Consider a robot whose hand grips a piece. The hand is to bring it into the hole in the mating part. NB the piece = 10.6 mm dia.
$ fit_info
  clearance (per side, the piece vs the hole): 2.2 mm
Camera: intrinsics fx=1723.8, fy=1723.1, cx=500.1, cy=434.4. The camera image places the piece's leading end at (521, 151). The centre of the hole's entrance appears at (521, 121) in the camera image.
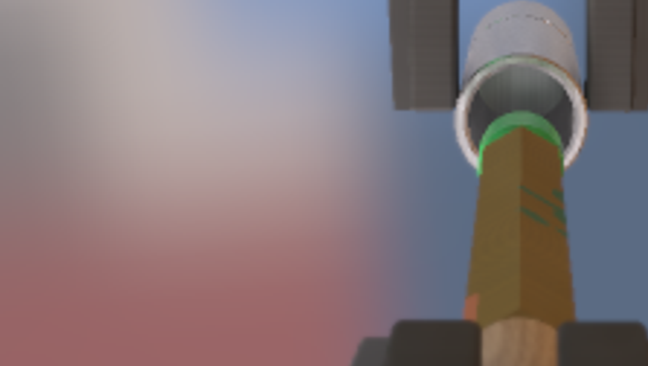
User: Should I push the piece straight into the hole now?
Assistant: Yes. It's lined up and straight, so push it straight in.
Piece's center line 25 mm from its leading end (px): (520, 193)
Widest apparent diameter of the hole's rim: 107 px
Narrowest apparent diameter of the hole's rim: 106 px
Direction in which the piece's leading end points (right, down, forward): [0.01, -0.34, 0.94]
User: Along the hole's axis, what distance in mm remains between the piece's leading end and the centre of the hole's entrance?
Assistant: Can't tell exactly when looking along the axis: probably 3 to 28 mm. A side view would settle it.
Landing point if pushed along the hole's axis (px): (521, 121)
